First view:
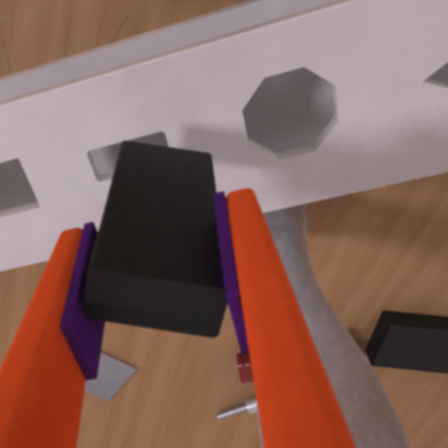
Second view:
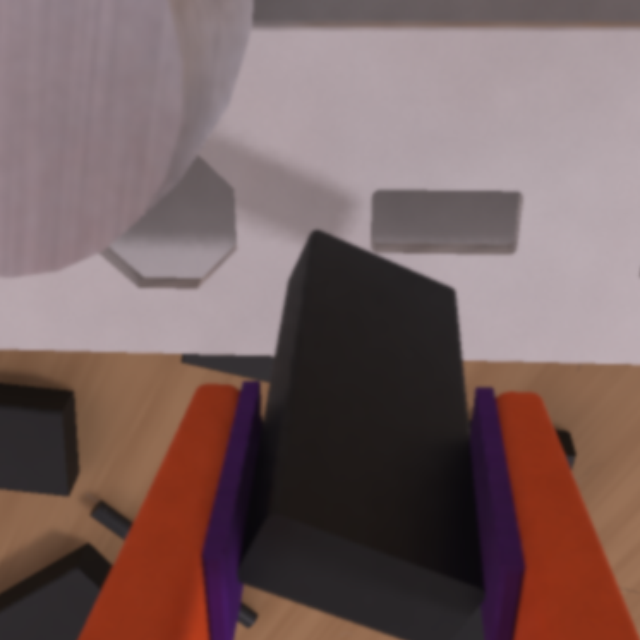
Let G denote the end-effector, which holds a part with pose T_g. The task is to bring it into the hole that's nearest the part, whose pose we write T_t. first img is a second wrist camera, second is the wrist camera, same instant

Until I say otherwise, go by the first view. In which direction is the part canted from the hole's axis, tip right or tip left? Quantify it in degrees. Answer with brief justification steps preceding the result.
Tip at (163, 165)
50 mm back along its center line: (157, 255)
If it were straight, that would be at (161, 268)
The difference has a component of 4.7 px left
At about 4.72 px/mm, that's 4.7 / 4.72 = 1.0 mm
Its tail end leans asin(1.0 / 50) = 1° that way, so its tip points right
So: 1° right

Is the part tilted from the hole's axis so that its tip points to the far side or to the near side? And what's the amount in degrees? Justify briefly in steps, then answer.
Tip at (163, 165)
50 mm back along its center line: (157, 255)
If it were straight, that would be at (161, 268)
The difference has a component of 12.8 px to the near side
At about 3.84 px/mm, that's 12.8 / 3.84 = 3.3 mm
Its tail end leans asin(3.3 / 50) = 4° that way, so its tip points to the far side
So: 4° to the far side

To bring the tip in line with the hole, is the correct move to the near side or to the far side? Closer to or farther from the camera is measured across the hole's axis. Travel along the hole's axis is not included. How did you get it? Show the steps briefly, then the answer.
The first view: tip at (163, 165), hole at (129, 157)
The second view: tip at (371, 288), hole at (445, 222)
Let g be the gap along the axis, d the offset away from the first view's camera, and s the offset to the right in the first view
s ≈ 10.5 mm
In the first view it looks 0.8 mm out along the axis: 0.43 g + 0.9 d - 0.06 s = 0.8
In the second view it looks 8.1 mm out along the axis: 0.36 g - 0.79 d - 0.5 s = 8.1
Solving: g = 19.8 mm, d = -7.9 mm
So: Far side

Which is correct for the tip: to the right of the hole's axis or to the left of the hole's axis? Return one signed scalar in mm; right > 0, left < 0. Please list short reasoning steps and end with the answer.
Tip at (163, 165), hole at (129, 157)
Gap along the axis ≈ 19.9 mm
Pushed straight in, it lands at (164, 137)
Its miss has a component of 33.0 px right
Scale that way ≈ 3.13 px/mm
Offset = 33.0 / 3.13 = 10.5 mm
So: 10.5

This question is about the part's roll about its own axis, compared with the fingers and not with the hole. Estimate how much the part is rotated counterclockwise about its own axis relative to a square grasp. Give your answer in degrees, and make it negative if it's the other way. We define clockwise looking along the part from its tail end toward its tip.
-24

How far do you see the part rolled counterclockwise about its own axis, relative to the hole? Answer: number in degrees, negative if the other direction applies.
-24

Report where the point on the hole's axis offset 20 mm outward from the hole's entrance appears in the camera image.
(125, 186)

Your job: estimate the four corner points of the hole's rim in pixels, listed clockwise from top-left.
(85, 151), (164, 130), (173, 163), (97, 182)

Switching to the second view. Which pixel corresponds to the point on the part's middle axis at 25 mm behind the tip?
(368, 372)

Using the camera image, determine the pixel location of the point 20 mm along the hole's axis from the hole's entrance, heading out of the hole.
(451, 268)

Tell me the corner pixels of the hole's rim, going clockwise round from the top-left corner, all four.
(372, 189), (524, 191), (516, 255), (370, 252)

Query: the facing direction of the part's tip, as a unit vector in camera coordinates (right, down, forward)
[0.08, -0.63, 0.77]

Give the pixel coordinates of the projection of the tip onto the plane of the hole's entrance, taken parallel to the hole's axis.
(373, 241)

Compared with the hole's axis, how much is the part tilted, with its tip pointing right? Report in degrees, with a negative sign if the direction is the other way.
1
